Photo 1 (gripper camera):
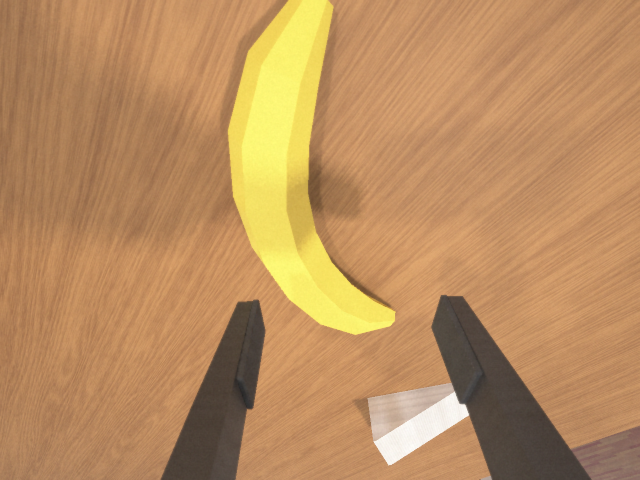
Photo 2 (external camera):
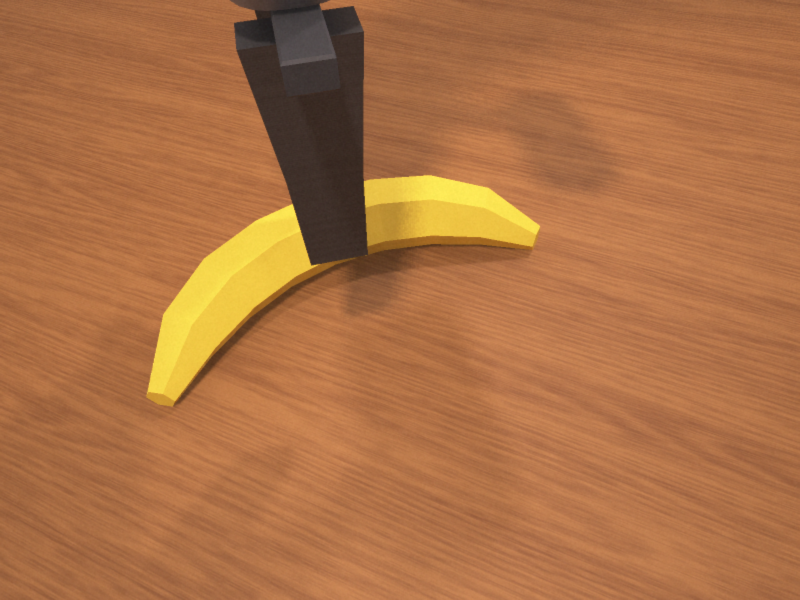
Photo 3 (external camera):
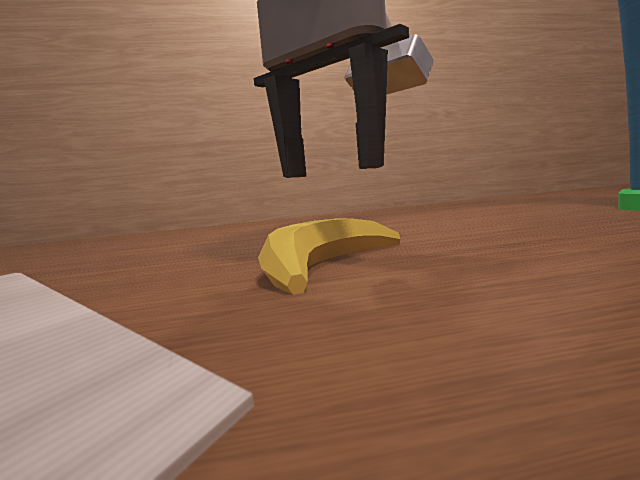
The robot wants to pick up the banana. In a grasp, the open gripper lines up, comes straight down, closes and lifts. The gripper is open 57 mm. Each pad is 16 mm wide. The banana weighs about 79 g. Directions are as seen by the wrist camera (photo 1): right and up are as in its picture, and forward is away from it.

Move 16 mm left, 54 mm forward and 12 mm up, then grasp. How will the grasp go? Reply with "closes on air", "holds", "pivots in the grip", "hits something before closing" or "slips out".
holds
